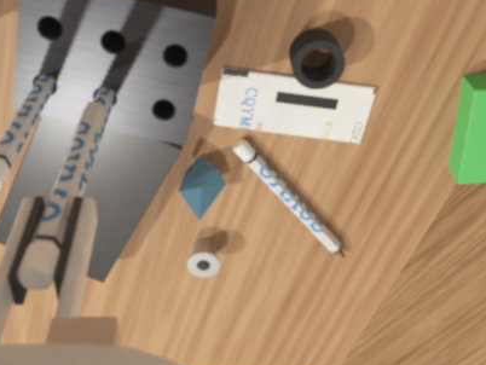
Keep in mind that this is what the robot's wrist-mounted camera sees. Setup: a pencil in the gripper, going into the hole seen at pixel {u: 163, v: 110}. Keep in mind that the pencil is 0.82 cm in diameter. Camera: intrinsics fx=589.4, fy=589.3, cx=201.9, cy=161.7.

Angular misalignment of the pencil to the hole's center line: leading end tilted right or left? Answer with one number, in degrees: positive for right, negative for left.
-1
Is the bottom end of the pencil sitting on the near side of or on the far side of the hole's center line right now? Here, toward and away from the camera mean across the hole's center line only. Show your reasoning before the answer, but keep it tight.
Leading end at (98, 99), hole at (163, 110)
Gap along the axis ≈ 19.7 mm
Pushed straight in, it lands at (107, 77)
Its miss has a component of 15.4 px to the near side
Scale that way ≈ 2.15 px/mm
Offset = 15.4 / 2.15 = 7.2 mm
=> near side
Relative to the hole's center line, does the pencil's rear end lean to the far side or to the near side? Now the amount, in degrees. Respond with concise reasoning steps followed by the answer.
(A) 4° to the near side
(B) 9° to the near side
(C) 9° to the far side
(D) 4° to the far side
Leading end at (98, 99)
50 mm back along its center line: (76, 163)
If it were straight, that would be at (70, 172)
The difference has a component of 9.9 px to the near side
At about 2.64 px/mm, that's 9.9 / 2.64 = 3.8 mm
Its rear end leans asin(3.8 / 50) = 4° that way, so its leading end points to the far side
=> A
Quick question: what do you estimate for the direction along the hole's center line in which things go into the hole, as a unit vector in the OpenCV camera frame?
[0.03, -0.54, 0.84]
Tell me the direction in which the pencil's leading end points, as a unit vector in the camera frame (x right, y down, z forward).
[-0.01, -0.49, 0.87]
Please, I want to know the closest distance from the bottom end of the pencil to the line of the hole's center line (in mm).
26.8
